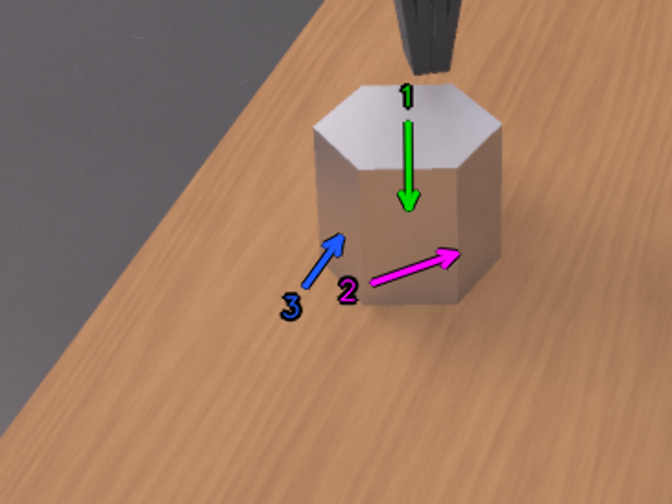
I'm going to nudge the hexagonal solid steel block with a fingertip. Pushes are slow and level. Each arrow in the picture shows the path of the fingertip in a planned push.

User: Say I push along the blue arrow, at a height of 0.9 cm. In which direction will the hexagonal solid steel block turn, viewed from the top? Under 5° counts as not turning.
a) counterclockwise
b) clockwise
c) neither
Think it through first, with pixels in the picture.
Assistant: The push goes from [305, 285] to [340, 237].
In the picture, it goes mostly up.
The center of mass is at [408, 193]. Projected to the push's height, it's at [409, 229].
The push's line passes left of the center of mass.
Pushing up, left of the center of mass, turns it clockwise.
Answer: b
